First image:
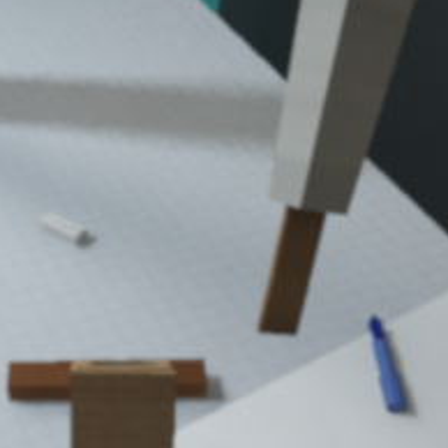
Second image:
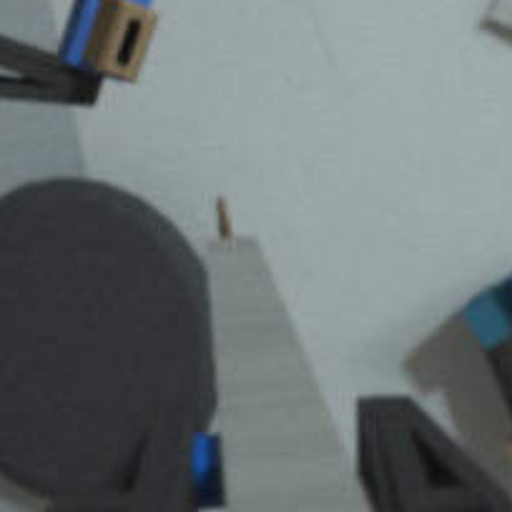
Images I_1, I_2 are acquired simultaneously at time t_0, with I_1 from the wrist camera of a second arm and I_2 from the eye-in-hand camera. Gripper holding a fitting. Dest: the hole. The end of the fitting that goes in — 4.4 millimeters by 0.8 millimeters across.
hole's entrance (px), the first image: [123, 363]
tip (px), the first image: [276, 333]
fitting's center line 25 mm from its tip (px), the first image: [340, 68]
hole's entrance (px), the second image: [128, 42]
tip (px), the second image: [220, 213]
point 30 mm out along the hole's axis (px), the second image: [191, 85]
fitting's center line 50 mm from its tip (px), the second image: [284, 496]
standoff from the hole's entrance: 0.4 mm
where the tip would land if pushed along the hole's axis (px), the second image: [220, 213]
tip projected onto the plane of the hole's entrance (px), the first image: [276, 337]
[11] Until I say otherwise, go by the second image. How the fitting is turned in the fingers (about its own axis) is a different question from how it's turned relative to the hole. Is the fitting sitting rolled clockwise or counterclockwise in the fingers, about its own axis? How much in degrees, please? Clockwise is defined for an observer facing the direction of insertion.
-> counterclockwise, 1 deg
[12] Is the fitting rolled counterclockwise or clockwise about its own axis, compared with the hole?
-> counterclockwise
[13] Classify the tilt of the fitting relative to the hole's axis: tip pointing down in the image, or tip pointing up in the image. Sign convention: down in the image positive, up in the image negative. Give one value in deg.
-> -7
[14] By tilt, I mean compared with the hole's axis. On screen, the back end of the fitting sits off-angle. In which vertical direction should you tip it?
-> Up
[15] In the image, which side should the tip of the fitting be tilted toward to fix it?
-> Left
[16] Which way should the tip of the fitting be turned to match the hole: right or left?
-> Left
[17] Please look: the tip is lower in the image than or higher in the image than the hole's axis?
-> lower
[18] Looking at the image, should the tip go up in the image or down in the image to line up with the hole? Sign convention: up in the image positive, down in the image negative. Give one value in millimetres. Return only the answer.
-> 20.0
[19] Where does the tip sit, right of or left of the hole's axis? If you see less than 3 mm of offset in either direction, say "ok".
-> right
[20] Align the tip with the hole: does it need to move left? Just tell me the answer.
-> yes
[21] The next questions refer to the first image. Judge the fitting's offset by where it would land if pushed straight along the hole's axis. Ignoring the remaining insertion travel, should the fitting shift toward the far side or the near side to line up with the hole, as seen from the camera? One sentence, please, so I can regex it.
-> It should shift toward the near side.
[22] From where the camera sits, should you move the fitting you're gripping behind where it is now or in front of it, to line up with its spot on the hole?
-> In front
